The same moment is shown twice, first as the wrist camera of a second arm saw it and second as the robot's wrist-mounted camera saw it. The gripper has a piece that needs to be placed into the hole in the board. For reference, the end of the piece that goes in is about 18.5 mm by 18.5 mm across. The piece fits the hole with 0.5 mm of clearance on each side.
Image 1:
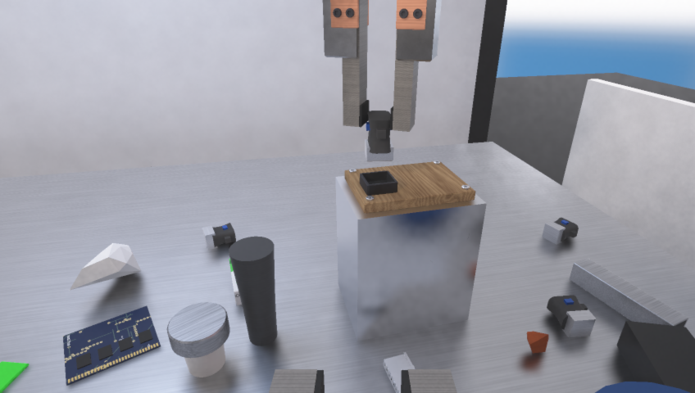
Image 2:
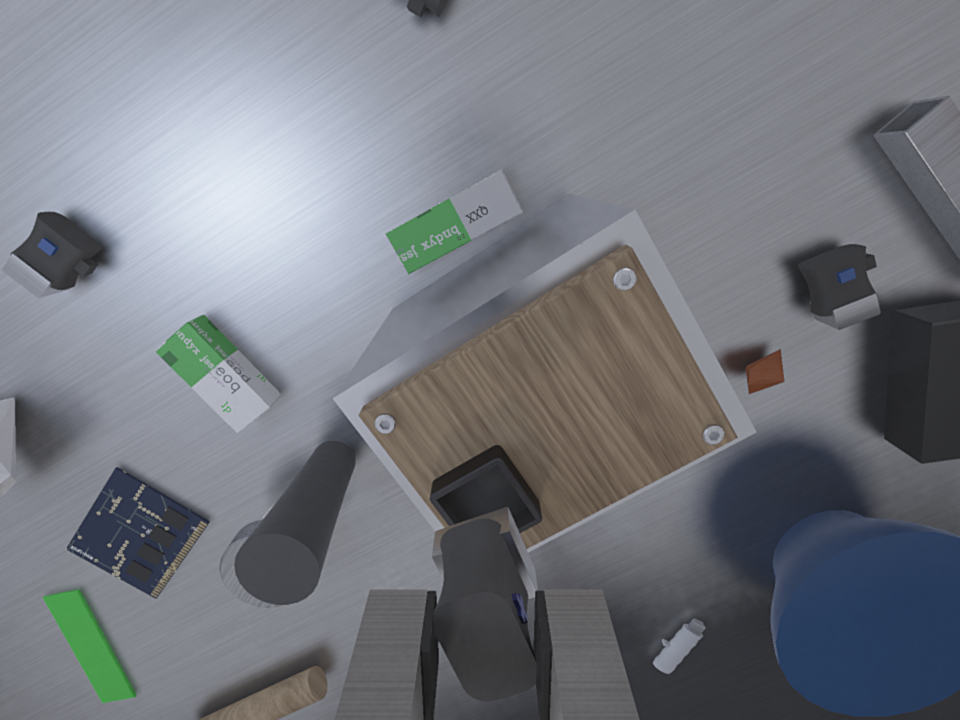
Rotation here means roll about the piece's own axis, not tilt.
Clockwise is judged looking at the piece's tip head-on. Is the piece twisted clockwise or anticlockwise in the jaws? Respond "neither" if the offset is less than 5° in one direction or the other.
Clockwise
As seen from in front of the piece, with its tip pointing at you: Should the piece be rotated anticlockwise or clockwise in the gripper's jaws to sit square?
Anticlockwise
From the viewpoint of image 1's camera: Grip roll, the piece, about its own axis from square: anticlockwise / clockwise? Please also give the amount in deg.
21° anticlockwise
